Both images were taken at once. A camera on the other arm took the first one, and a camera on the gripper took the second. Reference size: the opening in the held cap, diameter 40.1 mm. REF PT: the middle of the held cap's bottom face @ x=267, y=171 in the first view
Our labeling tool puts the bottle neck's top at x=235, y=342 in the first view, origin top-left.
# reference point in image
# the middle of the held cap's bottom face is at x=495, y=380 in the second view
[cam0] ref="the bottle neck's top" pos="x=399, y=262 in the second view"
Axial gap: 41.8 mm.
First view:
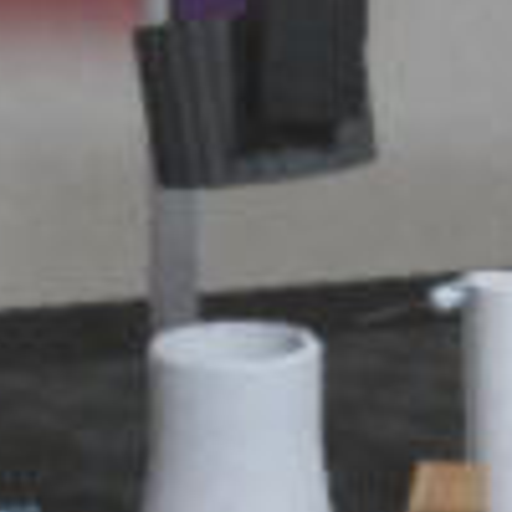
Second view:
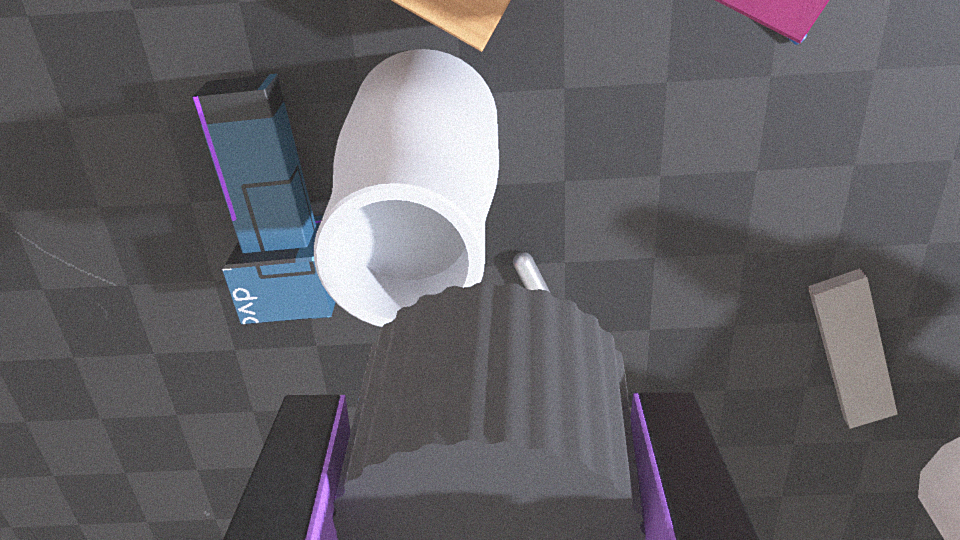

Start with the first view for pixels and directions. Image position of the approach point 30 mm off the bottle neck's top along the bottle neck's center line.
x=234, y=212
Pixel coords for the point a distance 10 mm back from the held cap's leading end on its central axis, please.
x=261, y=122
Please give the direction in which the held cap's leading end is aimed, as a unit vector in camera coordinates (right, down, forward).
[0.11, 0.97, 0.23]
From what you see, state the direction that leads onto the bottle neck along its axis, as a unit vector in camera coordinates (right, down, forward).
[-0.02, 0.97, 0.22]
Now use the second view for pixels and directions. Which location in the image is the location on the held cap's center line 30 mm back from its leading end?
x=487, y=530
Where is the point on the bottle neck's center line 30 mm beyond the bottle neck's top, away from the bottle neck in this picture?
x=383, y=343
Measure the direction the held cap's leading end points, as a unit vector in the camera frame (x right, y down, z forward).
[0.06, -0.63, 0.77]
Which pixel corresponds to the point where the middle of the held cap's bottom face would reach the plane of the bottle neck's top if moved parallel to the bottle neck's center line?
x=493, y=260
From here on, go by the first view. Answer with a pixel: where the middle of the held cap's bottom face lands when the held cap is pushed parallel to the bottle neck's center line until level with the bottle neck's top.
x=268, y=366
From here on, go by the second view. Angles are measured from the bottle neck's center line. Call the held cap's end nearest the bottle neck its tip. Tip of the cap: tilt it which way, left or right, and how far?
2° to the left
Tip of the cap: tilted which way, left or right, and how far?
2° to the right
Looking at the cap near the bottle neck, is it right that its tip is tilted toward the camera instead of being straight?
Yes
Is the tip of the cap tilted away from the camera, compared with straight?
No
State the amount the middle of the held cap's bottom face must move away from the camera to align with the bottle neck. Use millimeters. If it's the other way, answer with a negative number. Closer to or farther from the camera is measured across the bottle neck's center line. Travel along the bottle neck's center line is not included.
3
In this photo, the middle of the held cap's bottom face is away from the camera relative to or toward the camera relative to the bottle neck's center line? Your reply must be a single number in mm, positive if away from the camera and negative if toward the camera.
-3
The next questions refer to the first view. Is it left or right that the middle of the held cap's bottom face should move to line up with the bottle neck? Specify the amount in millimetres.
left, 7 mm
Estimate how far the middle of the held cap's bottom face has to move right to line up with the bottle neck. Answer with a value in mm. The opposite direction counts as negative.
-7
